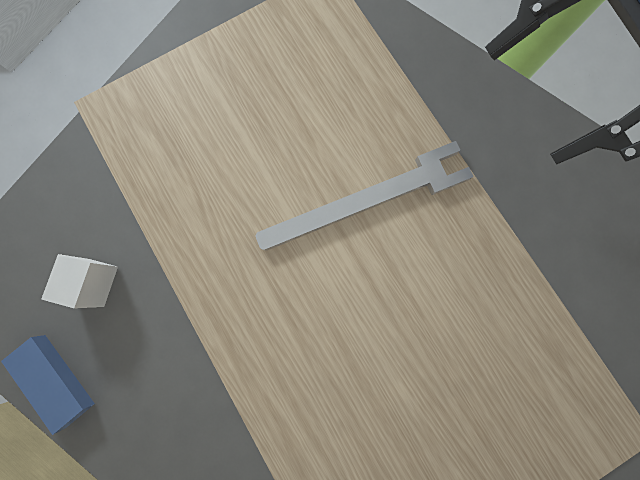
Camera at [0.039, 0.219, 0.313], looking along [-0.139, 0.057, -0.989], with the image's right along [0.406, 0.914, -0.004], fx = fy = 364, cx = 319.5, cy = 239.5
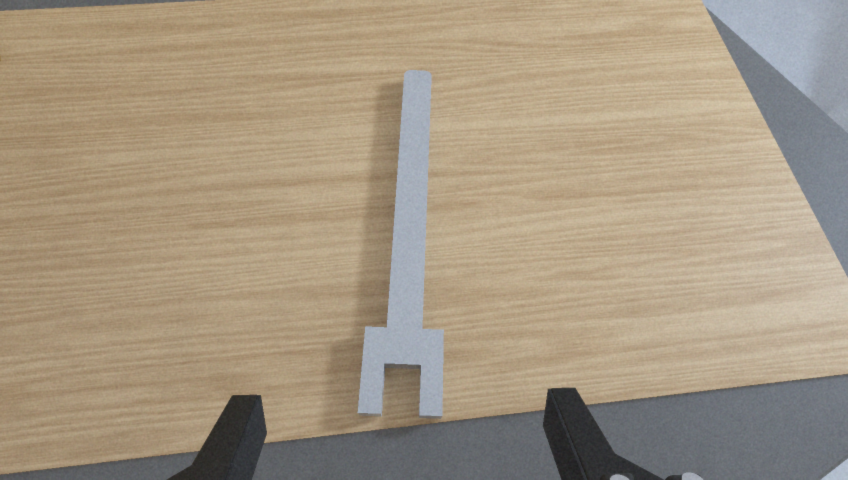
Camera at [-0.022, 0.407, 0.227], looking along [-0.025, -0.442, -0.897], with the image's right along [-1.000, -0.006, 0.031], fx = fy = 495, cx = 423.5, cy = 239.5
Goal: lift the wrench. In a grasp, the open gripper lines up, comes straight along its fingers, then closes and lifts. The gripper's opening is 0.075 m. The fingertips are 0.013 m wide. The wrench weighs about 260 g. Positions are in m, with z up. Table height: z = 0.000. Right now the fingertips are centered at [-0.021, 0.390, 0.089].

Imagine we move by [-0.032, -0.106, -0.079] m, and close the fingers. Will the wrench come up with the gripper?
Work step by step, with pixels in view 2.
Open fingertips: [400, 213] and [547, 212]
Their height above the table: 0.010 m
Way in: a finger hits the wrench at [393, 229].
Answer: No.

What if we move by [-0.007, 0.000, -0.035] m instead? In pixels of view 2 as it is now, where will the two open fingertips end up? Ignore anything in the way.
[313, 427] and [540, 422]

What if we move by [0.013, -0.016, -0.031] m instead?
[255, 375] and [479, 370]

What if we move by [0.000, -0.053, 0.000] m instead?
[289, 235] and [528, 232]

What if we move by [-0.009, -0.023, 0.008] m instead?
[303, 320] and [576, 316]

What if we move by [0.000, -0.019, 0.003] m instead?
[272, 340] and [540, 335]

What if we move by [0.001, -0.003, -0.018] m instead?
[278, 411] and [526, 405]

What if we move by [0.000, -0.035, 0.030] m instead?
[253, 247] and [560, 244]
